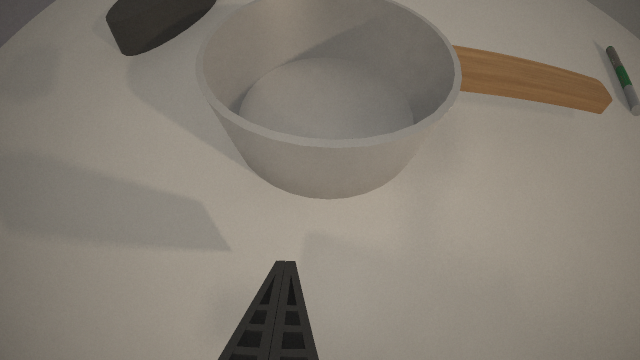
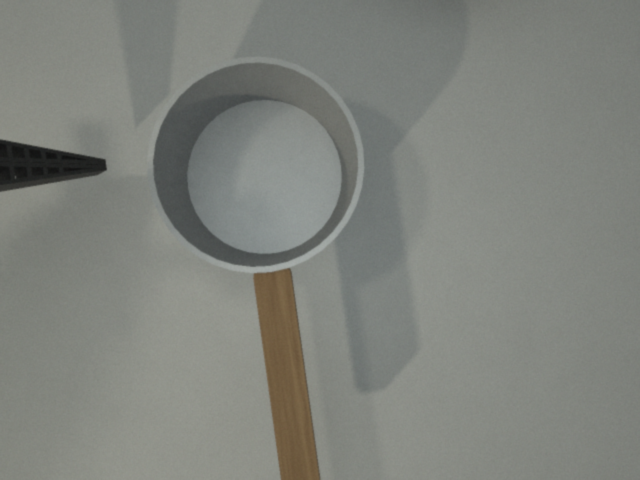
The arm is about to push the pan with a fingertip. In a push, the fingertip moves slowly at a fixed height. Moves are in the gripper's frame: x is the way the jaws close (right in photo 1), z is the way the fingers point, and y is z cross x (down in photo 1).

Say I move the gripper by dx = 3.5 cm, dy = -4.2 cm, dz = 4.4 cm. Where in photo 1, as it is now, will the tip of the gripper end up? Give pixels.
(367, 143)

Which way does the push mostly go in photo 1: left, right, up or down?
up

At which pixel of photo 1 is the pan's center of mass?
(347, 90)

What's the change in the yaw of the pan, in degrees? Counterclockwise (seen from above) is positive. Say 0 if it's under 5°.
9

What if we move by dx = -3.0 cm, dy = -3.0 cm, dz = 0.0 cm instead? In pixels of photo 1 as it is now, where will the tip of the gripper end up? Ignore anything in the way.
(195, 201)

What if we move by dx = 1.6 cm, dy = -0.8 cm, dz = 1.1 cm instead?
(329, 244)
